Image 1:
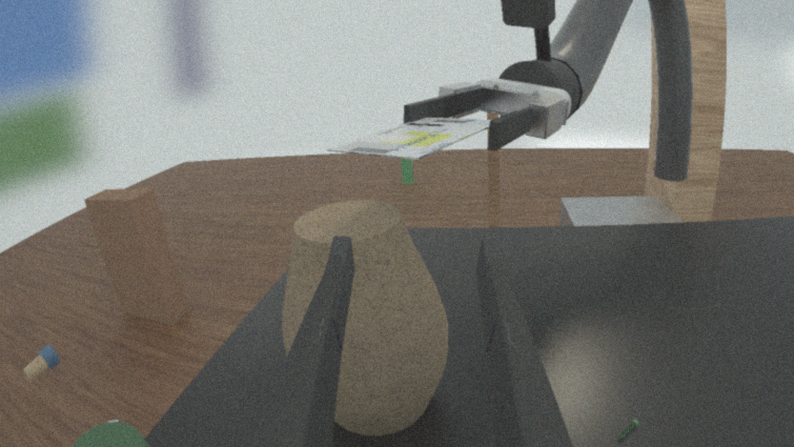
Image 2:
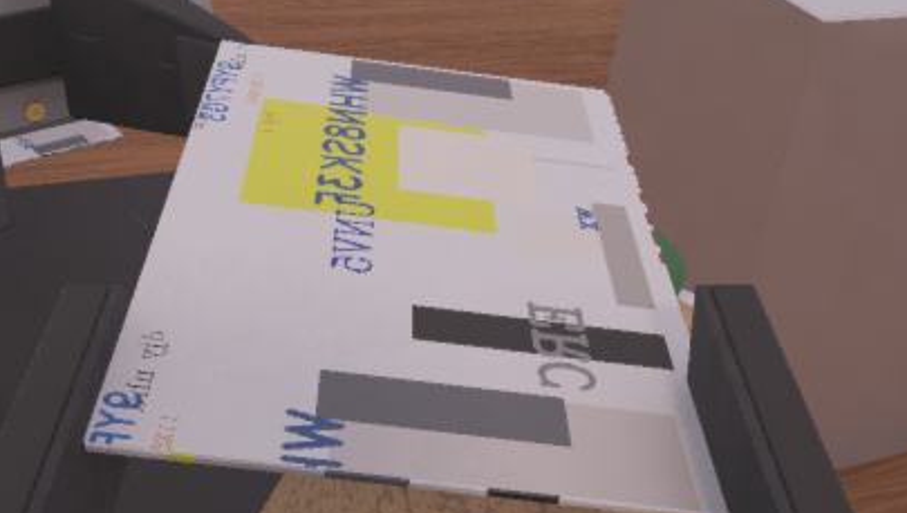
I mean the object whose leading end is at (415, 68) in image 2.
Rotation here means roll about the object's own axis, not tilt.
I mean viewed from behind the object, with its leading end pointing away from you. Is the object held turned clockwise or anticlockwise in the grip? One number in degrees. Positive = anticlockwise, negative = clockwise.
-8
